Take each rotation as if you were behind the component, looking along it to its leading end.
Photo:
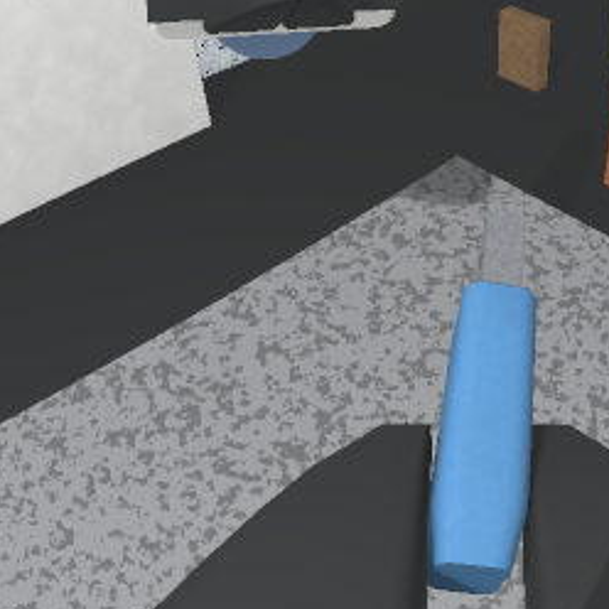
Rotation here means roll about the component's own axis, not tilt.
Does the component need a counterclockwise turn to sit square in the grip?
yes

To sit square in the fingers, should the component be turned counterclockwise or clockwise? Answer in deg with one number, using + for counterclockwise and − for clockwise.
8.7
